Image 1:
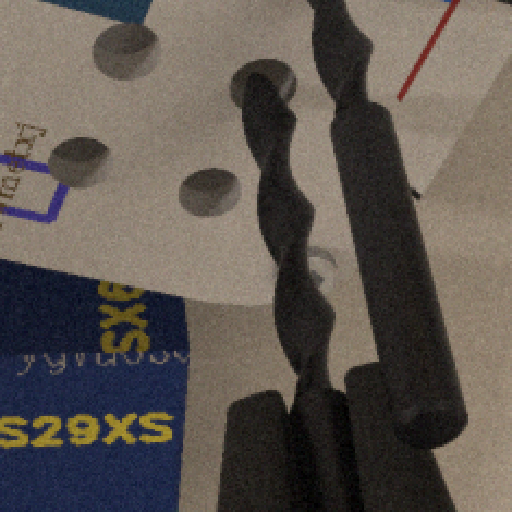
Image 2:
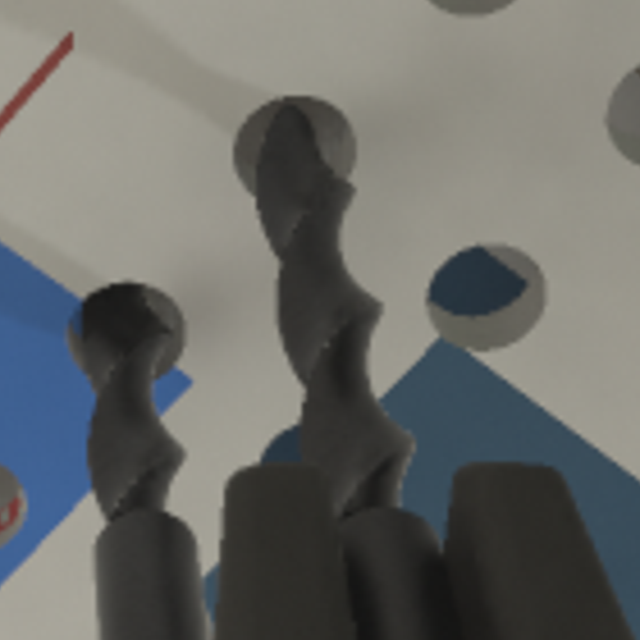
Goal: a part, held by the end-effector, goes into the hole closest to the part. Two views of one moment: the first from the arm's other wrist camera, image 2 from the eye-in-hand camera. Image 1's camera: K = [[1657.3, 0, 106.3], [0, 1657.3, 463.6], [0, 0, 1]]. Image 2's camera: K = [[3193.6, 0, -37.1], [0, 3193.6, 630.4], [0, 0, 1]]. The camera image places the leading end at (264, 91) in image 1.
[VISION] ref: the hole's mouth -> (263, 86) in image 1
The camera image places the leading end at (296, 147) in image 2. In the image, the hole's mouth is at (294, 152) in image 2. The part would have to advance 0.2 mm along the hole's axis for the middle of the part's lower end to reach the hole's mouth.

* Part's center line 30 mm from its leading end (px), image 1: (321, 410)
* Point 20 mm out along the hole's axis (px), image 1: (299, 285)
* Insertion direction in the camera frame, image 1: [-0.05, -0.77, 0.64]
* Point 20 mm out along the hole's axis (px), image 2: (346, 405)
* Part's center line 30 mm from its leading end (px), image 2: (381, 559)
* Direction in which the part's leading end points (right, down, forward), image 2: [0.00, -0.55, 0.84]
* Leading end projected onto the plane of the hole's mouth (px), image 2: (295, 145)
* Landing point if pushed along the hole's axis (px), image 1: (264, 89)
